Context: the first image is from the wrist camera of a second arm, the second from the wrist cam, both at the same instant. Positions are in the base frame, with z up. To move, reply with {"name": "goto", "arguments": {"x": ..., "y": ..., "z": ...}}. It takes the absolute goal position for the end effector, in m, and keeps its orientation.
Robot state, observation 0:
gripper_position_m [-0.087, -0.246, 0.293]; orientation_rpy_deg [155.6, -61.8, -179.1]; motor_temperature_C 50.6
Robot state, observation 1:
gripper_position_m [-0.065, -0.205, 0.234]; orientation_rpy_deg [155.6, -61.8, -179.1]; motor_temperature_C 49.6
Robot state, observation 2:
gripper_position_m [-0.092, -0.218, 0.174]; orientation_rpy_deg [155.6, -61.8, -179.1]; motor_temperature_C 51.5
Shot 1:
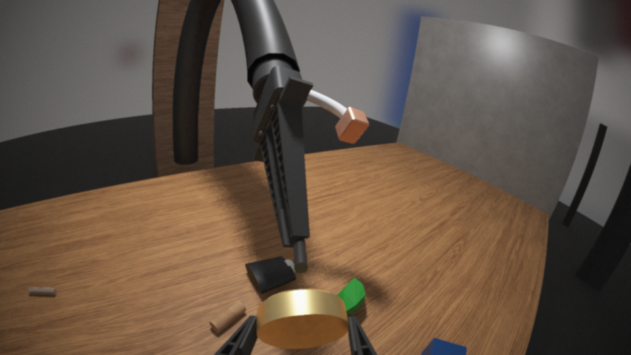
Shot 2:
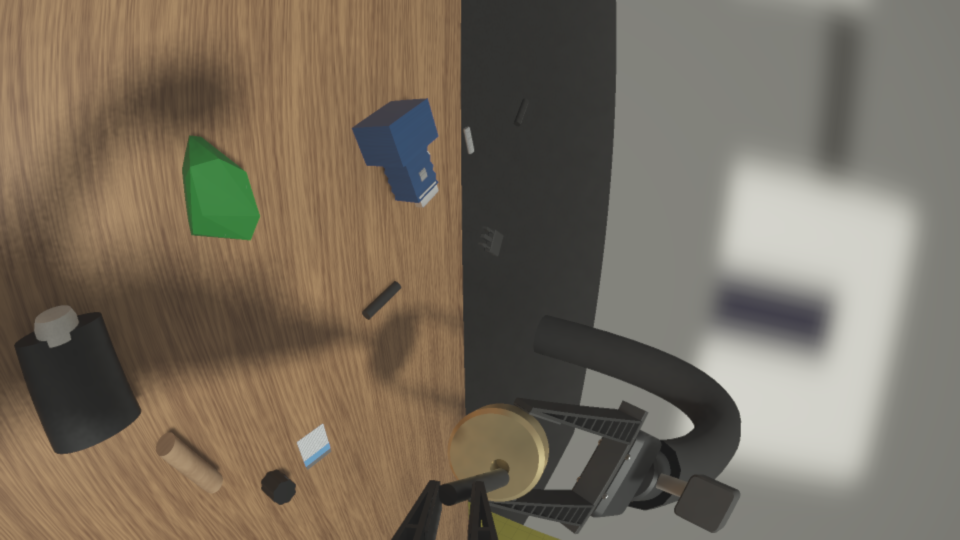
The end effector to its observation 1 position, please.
{"name": "goto", "arguments": {"x": -0.065, "y": -0.205, "z": 0.234}}
